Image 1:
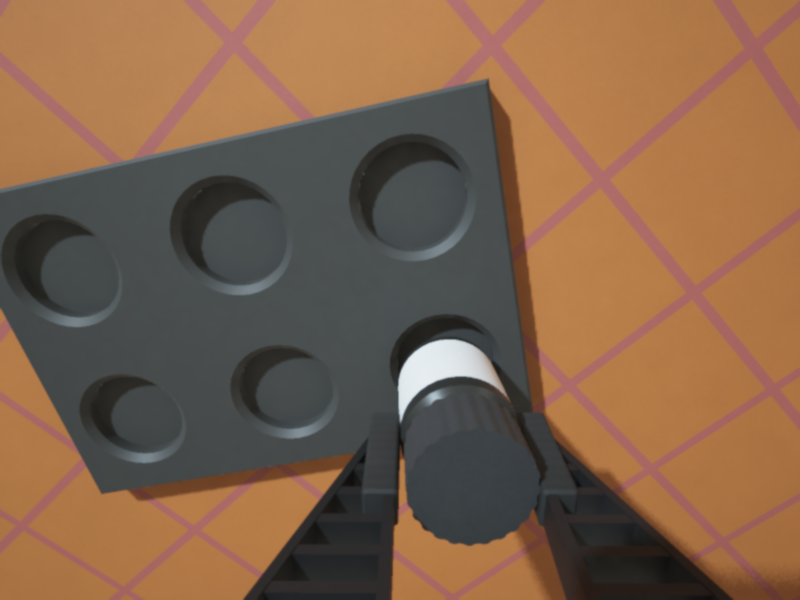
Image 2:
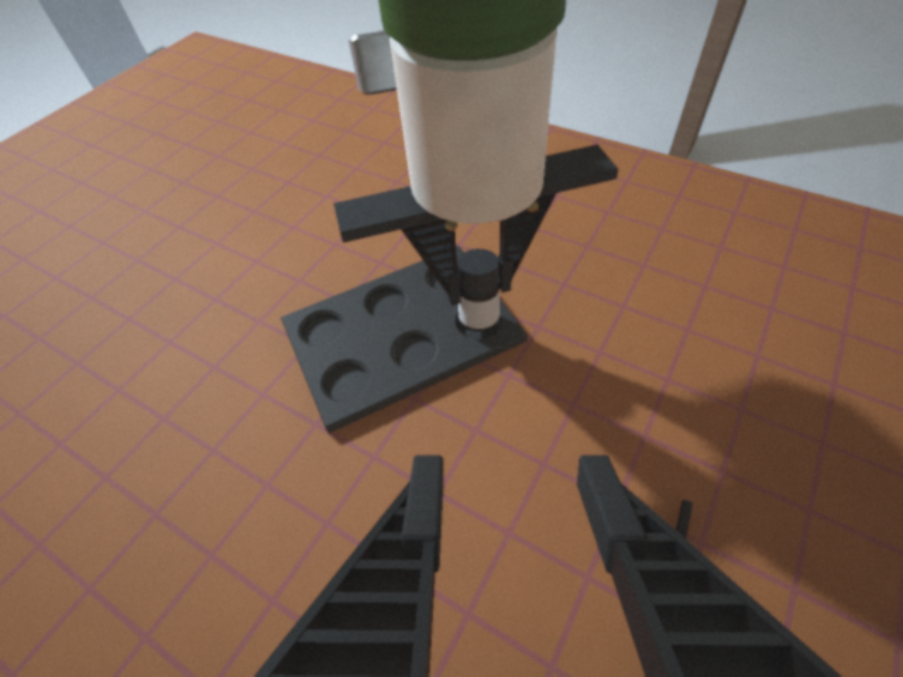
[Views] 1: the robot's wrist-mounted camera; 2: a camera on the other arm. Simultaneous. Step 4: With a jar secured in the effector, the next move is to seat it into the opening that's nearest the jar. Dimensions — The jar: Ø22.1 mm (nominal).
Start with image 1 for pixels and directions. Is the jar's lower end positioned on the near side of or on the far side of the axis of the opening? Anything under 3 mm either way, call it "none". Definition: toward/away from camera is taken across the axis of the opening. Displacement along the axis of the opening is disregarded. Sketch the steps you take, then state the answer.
Image 1: leading end at (445,377), opening at (445,365)
Image 2: leading end at (479,319), opening at (478,320)
Let g be the gap along the axis, d the offset away from image 1's camera, and s the offset to the right in image 1
s ≈ -0.4 mm
In image 1 it looks 2.9 mm out along the axis: 0.49 g + 0.87 d = 2.9
In image 2 it looks 0.6 mm out along the axis: 0.62 g - 0.71 d + 0.33 s = 0.6
Solving: g = 3.0 mm, d = 1.6 mm
So: none
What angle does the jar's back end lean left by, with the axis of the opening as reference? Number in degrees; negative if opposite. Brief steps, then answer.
Leading end at (445,377)
30 mm back along its center line: (463,448)
If it were straight, that would be at (457,463)
The difference has a component of 8.0 px right
At about 5.63 px/mm, that's 8.0 / 5.63 = 1.4 mm
Its back end leans asin(1.4 / 30) = 3° that way, so its leading end points left
So: -3
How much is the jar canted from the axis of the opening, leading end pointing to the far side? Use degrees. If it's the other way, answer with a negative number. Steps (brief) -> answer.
If it were straight, the jar would be seen about 31° from end-on
It's seen about 25° from end-on
Its back end leans 31 - 25 = 6° to the near side, so its leading end points to the far side
So: 6
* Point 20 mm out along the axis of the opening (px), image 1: (452,413)
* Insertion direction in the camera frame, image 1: [0.02, -0.37, 0.93]
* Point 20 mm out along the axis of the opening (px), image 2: (478,297)
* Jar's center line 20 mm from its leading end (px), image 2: (478,293)
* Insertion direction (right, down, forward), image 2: [0.05, 0.59, 0.81]
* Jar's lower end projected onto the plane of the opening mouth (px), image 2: (479,323)
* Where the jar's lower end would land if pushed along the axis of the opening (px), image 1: (444,371)
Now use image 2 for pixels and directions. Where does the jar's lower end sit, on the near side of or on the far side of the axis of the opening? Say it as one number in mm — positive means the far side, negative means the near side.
-1.6
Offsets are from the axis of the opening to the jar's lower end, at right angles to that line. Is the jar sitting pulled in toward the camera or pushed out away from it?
Pulled in toward the camera, 1.6 mm.
